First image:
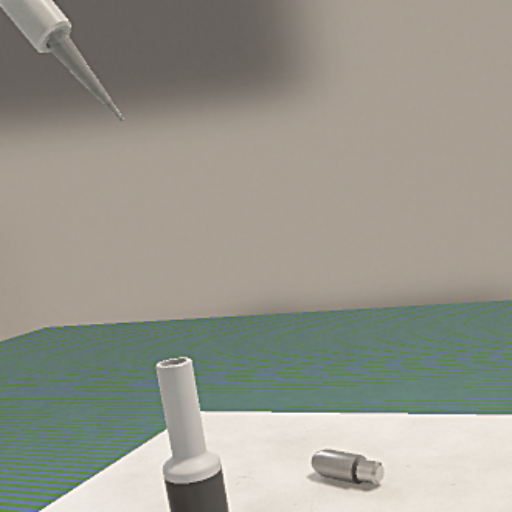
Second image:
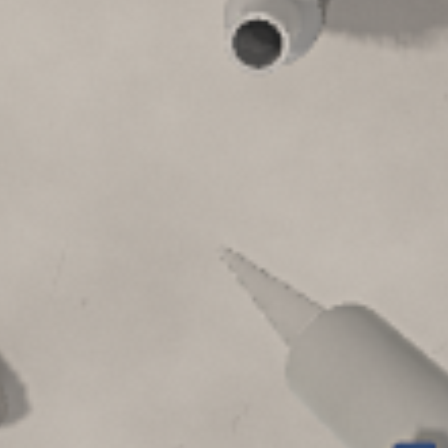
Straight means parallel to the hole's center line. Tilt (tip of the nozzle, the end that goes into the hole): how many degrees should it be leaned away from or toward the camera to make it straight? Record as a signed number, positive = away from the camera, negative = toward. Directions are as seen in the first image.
9°

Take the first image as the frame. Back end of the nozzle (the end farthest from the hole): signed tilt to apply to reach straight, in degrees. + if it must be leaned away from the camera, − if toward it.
-9°

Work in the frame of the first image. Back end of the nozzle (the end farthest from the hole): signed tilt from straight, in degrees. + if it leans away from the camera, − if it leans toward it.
9°

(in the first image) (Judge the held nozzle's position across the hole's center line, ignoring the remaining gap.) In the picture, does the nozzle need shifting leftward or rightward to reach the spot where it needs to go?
It needs shifting rightward.

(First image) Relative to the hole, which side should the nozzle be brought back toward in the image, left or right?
Right

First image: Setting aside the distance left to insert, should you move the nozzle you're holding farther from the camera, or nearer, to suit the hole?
Nearer

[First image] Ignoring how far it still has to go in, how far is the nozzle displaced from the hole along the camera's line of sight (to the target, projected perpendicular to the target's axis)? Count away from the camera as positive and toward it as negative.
+18.6 mm

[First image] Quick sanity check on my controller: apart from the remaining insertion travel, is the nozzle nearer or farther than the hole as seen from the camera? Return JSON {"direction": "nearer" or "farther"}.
{"direction": "farther"}

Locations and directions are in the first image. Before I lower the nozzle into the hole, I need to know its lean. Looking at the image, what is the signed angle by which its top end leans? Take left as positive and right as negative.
31°
